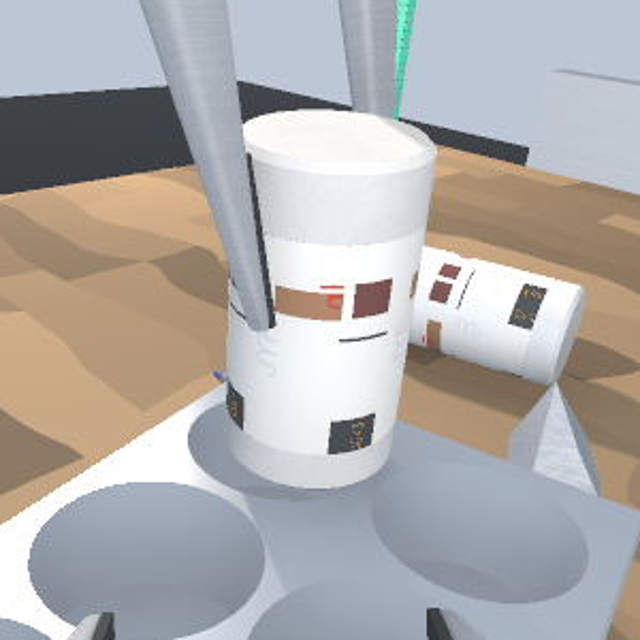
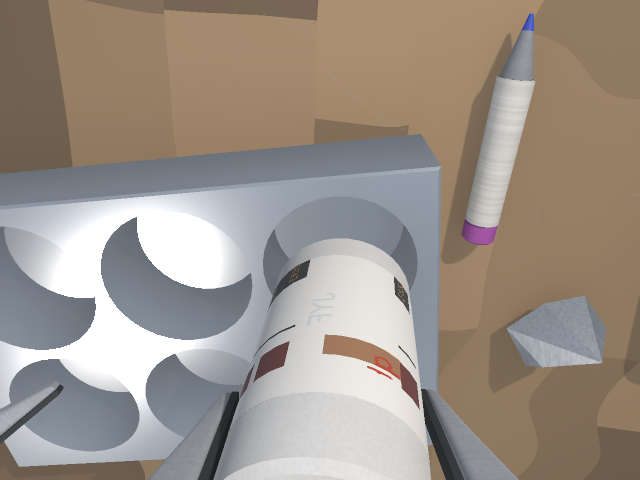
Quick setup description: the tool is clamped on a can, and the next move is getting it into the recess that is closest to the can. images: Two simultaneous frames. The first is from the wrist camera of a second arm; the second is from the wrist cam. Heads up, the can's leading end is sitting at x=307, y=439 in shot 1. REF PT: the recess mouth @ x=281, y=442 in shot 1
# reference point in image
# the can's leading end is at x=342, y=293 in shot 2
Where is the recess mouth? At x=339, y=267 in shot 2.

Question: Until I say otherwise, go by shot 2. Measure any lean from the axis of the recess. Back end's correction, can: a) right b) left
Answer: a
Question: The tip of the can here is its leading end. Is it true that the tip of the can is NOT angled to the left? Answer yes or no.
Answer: yes
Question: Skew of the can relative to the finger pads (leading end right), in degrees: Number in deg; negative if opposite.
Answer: +6
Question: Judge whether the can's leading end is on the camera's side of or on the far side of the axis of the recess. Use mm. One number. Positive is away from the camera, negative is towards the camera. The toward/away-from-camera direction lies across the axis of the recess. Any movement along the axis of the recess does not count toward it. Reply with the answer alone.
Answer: +8.5
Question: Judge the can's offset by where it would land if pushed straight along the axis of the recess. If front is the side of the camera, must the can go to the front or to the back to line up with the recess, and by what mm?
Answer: To the front, 8.5 mm.
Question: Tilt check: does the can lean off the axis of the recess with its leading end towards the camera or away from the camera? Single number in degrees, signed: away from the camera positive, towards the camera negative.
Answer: 0
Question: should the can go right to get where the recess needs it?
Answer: no
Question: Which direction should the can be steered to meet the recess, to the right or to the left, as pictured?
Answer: It should be steered to the left.
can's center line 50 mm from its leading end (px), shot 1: x=321, y=286
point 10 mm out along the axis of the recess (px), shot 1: x=284, y=414
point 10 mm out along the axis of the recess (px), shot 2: x=340, y=282
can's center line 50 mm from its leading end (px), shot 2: x=332, y=397
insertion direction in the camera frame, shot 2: [0.02, -0.46, 0.89]
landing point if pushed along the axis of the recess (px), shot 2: x=342, y=287
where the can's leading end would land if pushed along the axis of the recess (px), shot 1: x=306, y=452
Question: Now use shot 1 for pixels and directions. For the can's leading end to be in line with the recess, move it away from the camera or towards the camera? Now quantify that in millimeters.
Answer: away, 3.7 mm
